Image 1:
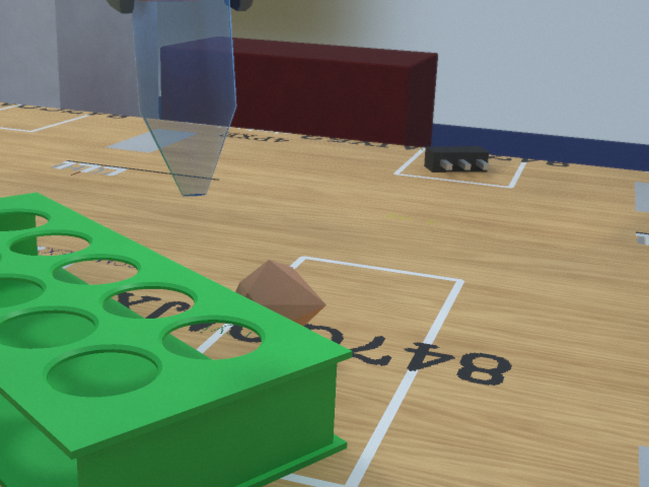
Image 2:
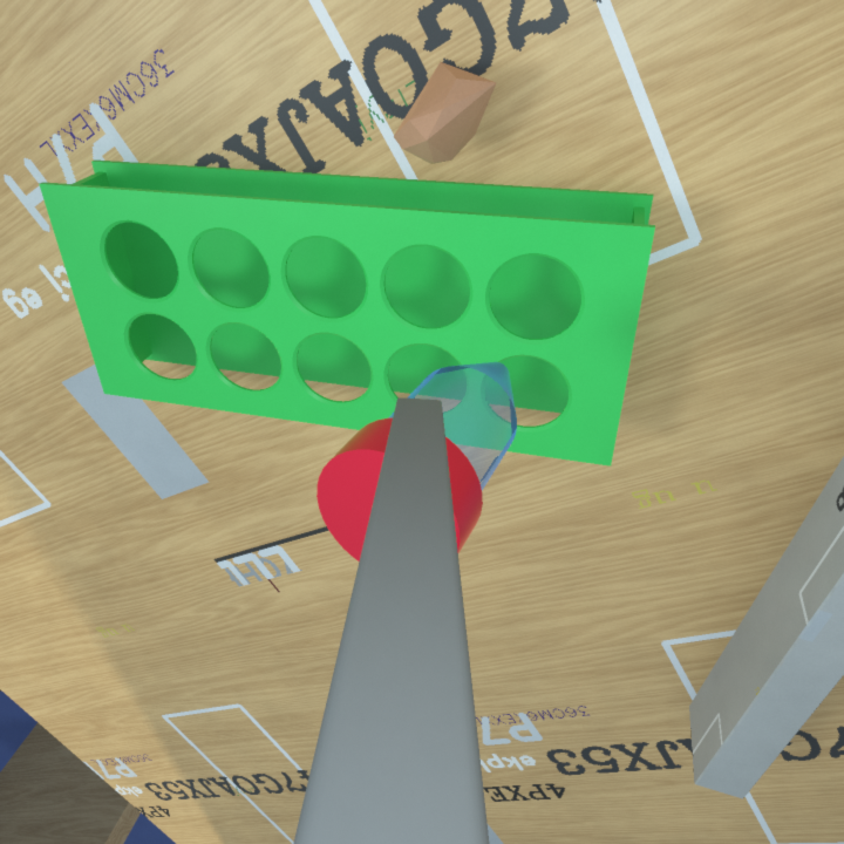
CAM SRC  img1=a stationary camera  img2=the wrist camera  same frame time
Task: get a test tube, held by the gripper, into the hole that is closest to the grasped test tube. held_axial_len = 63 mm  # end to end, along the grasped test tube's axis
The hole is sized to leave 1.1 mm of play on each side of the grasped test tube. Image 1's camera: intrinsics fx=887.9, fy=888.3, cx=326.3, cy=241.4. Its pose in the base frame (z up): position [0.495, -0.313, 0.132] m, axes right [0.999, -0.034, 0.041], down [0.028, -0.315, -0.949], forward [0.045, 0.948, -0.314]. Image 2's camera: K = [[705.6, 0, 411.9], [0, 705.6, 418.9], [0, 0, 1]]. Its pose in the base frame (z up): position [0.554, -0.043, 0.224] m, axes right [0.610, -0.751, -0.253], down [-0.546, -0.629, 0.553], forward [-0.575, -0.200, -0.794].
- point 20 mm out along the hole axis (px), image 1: [212, 267]
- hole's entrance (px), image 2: [534, 300]
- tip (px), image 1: [194, 195]
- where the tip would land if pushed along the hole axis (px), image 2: [518, 306]

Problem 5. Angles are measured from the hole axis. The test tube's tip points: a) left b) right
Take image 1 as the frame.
b
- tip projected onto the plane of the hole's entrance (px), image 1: [195, 332]
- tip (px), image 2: [497, 372]
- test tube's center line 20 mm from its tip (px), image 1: [188, 118]
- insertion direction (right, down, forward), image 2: [0.25, -0.55, 0.79]
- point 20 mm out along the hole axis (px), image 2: [525, 331]
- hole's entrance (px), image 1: [212, 336]

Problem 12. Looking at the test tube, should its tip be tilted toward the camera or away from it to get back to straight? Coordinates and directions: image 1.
away

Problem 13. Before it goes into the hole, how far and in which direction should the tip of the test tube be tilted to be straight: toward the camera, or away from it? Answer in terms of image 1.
10° away from the camera
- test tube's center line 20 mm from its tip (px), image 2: [468, 410]
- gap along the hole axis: 39.3 mm

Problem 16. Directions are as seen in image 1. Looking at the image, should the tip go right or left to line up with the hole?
right

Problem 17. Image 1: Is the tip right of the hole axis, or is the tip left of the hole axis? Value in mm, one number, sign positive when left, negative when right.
4.6
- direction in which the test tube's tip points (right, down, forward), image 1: [0.05, 0.99, 0.15]

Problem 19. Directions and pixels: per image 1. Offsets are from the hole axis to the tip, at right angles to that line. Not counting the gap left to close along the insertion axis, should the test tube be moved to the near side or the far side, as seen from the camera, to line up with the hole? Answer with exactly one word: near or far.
near

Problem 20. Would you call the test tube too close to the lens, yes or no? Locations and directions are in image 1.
No
